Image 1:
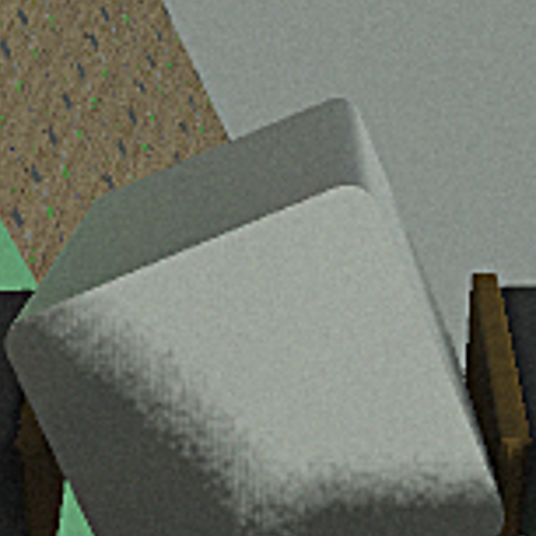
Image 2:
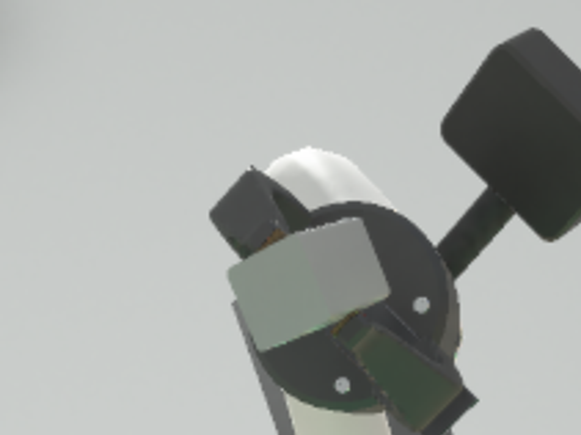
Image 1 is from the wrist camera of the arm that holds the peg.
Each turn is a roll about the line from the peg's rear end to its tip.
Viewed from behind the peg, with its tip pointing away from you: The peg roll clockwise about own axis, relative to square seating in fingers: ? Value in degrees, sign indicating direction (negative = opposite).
-22.6
